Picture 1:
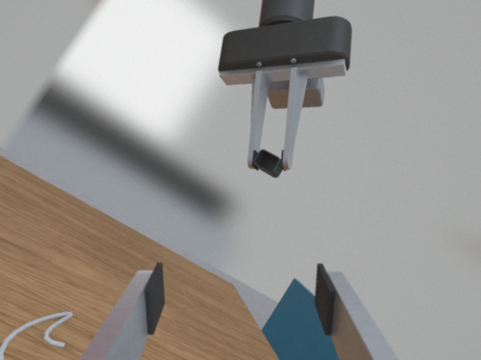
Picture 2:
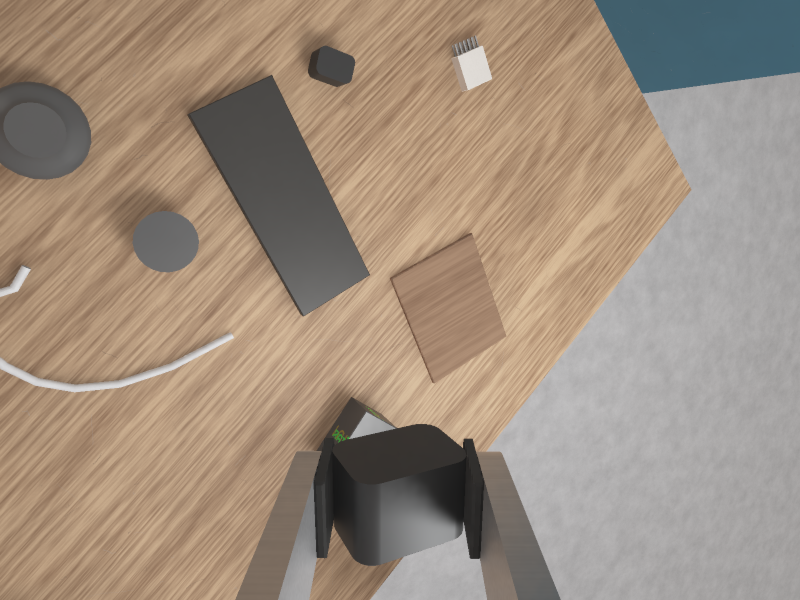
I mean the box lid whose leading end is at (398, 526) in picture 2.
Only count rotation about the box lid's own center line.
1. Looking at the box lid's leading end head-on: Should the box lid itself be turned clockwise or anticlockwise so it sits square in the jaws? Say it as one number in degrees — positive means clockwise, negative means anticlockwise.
-27

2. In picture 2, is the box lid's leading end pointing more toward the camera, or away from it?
Away

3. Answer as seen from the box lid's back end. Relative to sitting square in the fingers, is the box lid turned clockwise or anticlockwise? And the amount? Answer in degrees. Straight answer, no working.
Anticlockwise, 27°

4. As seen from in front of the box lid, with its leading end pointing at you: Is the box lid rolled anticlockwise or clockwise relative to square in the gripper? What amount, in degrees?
Clockwise, 27°
